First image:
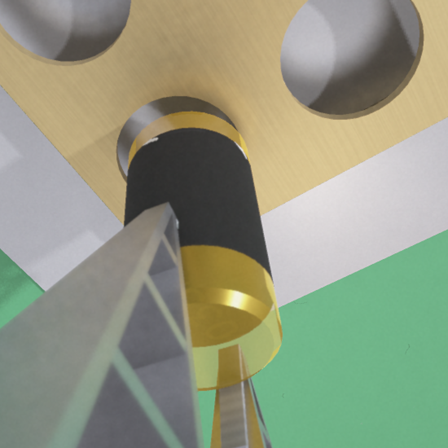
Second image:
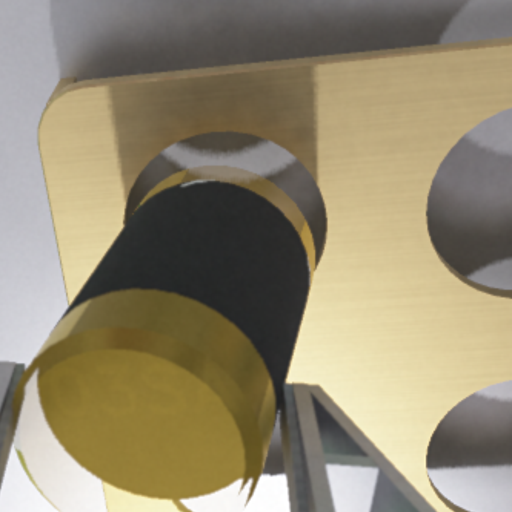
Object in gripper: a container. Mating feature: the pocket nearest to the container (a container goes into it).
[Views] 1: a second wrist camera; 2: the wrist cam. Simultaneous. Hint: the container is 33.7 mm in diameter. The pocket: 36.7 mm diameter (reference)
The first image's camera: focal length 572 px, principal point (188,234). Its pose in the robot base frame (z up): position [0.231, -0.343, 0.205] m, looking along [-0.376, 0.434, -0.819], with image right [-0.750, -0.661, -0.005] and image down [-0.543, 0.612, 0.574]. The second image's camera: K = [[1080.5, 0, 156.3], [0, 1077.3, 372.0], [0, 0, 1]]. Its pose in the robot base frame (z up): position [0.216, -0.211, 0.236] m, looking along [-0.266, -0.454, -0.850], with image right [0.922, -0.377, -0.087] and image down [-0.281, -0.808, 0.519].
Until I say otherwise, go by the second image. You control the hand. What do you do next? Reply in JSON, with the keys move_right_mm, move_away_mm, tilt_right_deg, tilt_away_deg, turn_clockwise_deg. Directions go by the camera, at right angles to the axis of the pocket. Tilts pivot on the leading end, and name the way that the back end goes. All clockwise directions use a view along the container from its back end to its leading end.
{"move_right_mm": 0.2, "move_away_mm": -2.7, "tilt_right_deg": 8, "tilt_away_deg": 1, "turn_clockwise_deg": 0}
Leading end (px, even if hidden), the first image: (188,159)
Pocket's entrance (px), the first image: (179,156)
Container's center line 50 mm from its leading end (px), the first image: (196,293)
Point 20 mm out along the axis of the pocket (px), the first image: (178,192)
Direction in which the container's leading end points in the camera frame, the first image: [-0.04, -0.68, 0.73]
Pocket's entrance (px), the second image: (224,229)
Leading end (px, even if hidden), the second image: (221,252)
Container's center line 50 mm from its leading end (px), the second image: (157,392)
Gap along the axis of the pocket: 3.8 mm
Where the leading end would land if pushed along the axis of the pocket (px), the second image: (222,243)
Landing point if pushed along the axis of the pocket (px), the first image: (188,153)
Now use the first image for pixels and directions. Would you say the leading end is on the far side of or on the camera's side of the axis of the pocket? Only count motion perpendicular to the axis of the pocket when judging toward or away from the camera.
Camera's side
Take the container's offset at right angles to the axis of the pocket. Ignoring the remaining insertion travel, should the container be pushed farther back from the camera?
Yes.
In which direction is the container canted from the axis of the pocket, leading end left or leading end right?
Left
